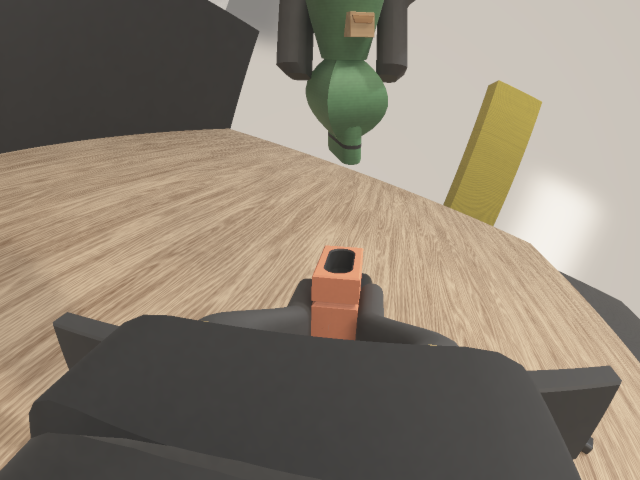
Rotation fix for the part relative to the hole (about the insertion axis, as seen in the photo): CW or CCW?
CW

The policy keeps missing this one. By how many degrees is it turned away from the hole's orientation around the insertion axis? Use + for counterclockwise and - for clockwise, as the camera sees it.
25°

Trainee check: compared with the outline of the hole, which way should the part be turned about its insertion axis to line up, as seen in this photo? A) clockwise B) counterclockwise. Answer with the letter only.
A

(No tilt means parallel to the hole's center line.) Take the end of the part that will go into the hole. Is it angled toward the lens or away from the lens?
Away from the lens

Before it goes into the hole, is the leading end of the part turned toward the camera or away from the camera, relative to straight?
away

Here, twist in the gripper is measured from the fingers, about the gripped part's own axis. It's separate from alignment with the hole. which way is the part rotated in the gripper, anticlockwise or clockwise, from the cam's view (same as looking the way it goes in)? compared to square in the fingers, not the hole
anticlockwise

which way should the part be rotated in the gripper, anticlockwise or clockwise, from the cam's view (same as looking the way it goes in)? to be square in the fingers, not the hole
clockwise

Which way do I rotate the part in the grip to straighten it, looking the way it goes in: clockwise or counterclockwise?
clockwise
